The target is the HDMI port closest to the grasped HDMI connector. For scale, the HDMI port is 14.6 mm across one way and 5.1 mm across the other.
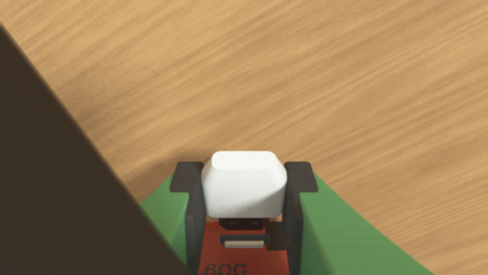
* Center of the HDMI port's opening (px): (244, 240)
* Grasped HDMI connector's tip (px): (243, 223)
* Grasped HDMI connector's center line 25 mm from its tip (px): (243, 171)
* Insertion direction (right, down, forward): [0.01, 0.83, 0.56]

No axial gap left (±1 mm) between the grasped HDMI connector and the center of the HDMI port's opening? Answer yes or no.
No
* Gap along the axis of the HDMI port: 7.2 mm
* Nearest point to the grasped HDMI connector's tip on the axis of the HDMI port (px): (244, 223)
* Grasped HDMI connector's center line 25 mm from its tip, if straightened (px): (242, 151)
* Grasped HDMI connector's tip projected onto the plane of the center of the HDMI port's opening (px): (244, 241)

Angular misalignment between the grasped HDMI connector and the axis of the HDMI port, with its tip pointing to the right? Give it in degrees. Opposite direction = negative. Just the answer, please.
0

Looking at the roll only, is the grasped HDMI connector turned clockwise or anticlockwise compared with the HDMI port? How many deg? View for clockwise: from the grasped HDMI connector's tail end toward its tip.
0°

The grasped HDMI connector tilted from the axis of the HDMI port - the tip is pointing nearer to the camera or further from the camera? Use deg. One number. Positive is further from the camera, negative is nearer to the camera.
+16

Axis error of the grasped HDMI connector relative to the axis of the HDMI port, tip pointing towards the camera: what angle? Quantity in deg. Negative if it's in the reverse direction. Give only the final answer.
-16

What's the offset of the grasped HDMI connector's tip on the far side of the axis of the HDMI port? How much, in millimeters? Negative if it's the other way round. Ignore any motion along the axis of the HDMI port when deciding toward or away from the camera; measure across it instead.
-0.2
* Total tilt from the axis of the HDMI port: 16°
